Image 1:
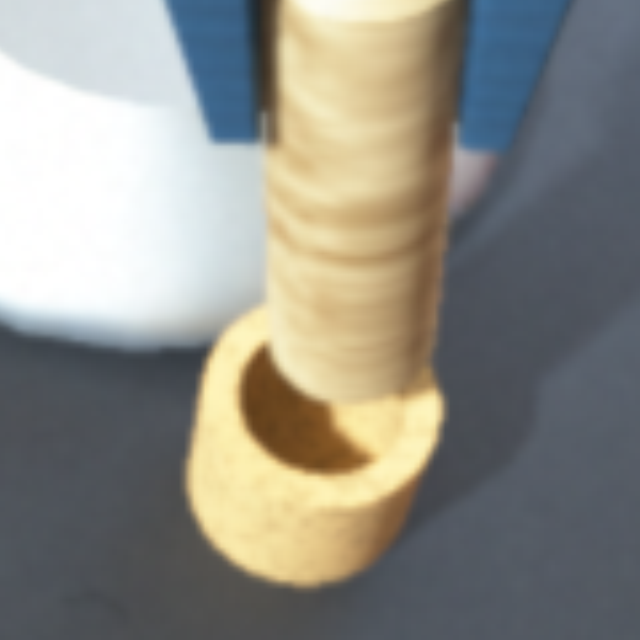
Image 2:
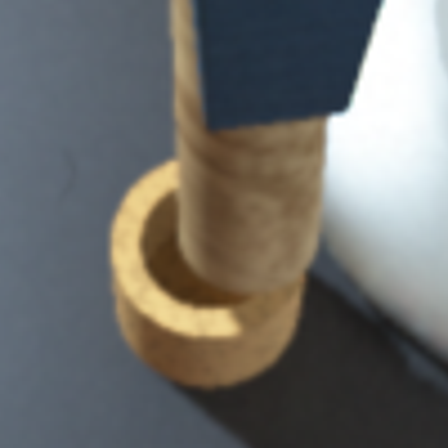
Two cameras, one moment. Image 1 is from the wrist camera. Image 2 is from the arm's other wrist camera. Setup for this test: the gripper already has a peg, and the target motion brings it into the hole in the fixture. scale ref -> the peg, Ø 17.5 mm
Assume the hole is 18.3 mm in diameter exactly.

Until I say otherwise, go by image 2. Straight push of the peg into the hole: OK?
No. Swing the peg's top 7° towards the camera, pivoting on its tip. Move the peg 5 mm left and 1 mm away from the camera. Then slide it straight in.
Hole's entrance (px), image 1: (322, 398)
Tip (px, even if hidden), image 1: (351, 340)
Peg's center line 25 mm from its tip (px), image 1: (356, 211)
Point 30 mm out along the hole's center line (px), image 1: (362, 251)
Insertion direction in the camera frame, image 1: [-0.10, 0.54, 0.84]
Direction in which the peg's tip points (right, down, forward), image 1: [0.02, 0.54, 0.84]
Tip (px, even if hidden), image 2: (248, 240)
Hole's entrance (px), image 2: (210, 243)
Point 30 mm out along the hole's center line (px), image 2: (214, 141)
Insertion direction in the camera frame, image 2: [0.00, 0.44, 0.90]
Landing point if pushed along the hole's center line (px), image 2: (247, 255)
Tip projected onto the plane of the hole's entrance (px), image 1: (344, 364)
